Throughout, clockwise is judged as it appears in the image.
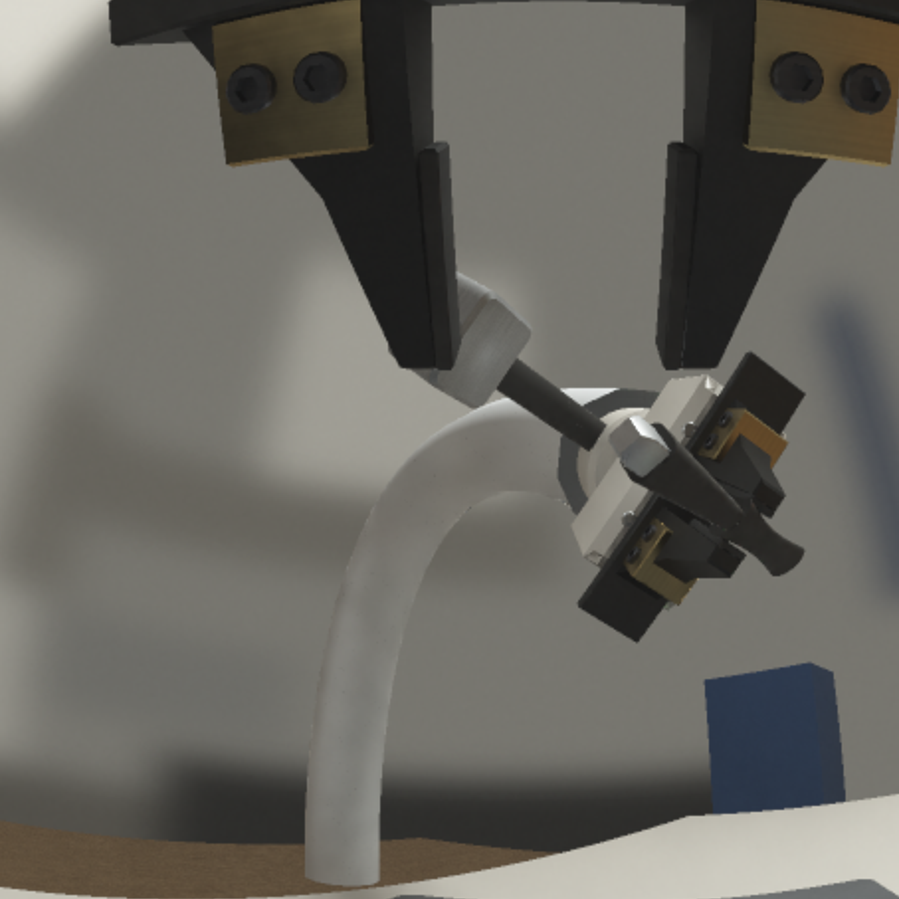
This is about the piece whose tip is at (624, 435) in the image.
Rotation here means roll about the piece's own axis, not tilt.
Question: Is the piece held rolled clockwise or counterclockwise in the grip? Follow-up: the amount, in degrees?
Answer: Clockwise, 19°
